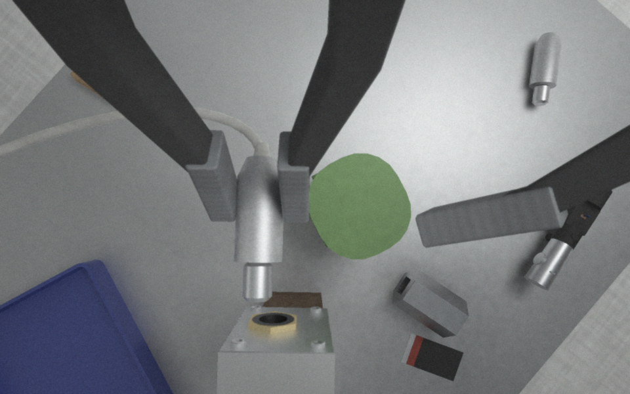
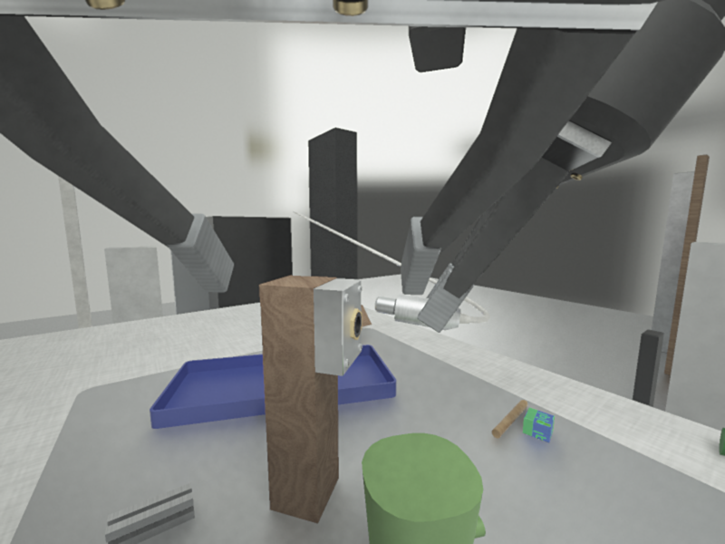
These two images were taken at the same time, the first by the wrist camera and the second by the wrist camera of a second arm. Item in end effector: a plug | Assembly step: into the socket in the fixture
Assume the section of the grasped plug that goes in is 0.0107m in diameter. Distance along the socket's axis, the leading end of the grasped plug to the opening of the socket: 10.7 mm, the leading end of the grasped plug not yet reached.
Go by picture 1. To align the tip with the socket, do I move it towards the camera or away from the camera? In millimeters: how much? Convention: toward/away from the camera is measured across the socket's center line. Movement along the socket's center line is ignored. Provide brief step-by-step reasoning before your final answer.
Picture 1: tip at (257, 300), socket at (273, 319)
Picture 2: tip at (376, 303), socket at (358, 324)
Let g be the gap along the axis, d the offset away from picture 1's camera, and s the offset to the right in picture 1
s ≈ -6.3 mm
In picture 1 it looks 6.4 mm out along the axis: 0.95 g + 0.3 d + 0.01 s = 6.4
In picture 2 it looks -14.4 mm across the axis (down is positive): 0.9 d + 0.43 s = -14.4
Solving: g = 10.9 mm, d = -13.0 mm
So: 13.0 mm away

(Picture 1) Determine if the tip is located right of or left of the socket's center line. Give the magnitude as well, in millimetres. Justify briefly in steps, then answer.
Tip at (257, 300), socket at (273, 319)
Gap along the axis ≈ 10.7 mm
Pushed straight in, it lands at (256, 330)
Its miss has a component of 16.7 px left
Scale that way ≈ 2.66 px/mm
Offset = 16.7 / 2.66 = 6.3 mm
So: 6.3 mm left

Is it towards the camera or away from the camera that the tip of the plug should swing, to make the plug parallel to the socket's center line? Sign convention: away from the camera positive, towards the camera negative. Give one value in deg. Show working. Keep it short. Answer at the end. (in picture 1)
If it were straight, the plug would be seen about 75° from end-on
It's seen about 81° from end-on
Its tail end leans 81 - 75 = 6° away from the camera, so its tip points towards the camera
So: 6
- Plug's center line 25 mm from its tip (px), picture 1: (259, 231)
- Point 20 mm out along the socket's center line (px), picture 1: (274, 268)
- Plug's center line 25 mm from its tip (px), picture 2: (414, 310)
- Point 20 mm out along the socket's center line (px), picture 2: (388, 327)
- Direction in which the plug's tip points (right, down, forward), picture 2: [-0.96, -0.14, 0.25]
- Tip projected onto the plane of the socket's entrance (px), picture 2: (360, 302)

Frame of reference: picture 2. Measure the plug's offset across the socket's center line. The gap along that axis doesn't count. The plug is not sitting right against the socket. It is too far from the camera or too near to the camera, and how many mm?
Too far from the camera, by 0.7 mm.

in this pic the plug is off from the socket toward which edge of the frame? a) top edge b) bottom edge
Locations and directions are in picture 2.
a

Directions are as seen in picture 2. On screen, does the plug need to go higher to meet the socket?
No

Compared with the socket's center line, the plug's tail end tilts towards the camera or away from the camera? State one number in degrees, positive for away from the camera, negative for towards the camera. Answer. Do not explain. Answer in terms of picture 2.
2

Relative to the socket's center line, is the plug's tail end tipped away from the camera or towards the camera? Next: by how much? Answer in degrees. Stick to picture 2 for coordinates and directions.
2° away
